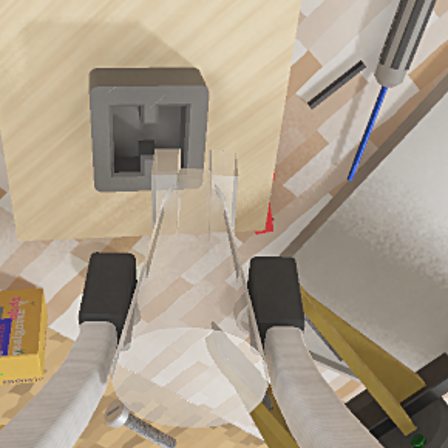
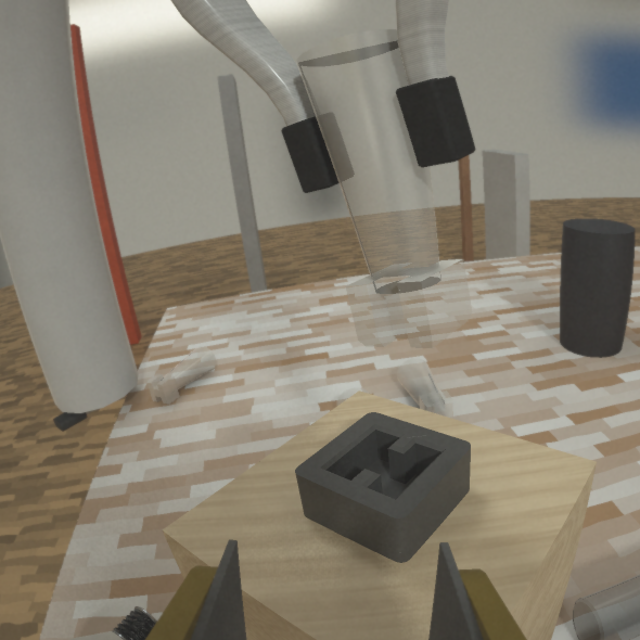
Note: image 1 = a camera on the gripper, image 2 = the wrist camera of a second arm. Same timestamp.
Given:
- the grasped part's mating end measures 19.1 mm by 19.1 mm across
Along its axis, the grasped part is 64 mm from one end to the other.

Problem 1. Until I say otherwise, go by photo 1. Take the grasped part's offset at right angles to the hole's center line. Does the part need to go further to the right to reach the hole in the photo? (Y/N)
N
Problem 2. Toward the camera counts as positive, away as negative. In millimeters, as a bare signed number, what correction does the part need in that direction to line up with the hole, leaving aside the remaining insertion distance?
-3.7
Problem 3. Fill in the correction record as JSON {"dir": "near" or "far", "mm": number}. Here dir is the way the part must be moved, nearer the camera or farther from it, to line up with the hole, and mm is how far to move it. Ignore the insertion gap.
{"dir": "far", "mm": 3.7}
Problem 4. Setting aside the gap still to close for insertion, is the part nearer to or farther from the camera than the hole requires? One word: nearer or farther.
nearer
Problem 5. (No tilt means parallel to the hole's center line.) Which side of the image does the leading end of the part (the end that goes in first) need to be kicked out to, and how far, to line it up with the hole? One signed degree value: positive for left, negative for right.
9°
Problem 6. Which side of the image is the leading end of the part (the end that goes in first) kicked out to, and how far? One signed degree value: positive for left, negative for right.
-9°
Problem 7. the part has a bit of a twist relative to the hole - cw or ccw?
ccw
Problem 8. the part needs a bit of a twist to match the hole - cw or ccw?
cw
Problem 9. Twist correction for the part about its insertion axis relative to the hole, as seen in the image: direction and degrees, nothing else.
clockwise 2°
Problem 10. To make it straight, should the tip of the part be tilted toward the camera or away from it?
The tip should be tilted 3° toward the camera.
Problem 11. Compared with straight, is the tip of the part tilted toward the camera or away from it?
The tip is tilted 3° away from the camera.
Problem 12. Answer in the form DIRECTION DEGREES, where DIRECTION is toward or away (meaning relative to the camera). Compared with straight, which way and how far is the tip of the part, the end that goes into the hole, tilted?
away 3
